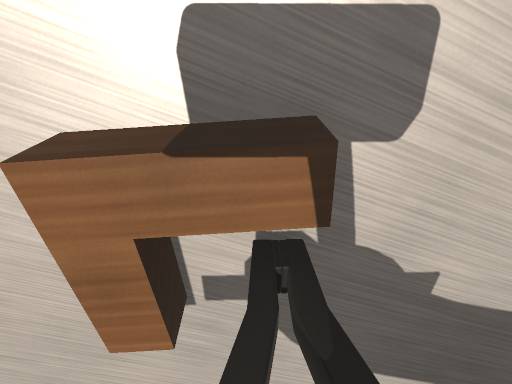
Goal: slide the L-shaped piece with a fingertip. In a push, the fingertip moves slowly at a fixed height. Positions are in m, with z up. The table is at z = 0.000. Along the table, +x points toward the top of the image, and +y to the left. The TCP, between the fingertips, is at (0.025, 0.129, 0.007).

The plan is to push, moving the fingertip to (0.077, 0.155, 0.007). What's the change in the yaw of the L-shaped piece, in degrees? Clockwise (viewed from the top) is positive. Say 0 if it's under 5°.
-39

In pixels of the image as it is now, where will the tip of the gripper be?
(193, 119)

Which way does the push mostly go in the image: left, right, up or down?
up

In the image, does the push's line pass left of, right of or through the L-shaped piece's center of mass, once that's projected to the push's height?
Right of it

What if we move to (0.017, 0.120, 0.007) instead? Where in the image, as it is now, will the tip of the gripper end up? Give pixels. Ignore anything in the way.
(298, 267)
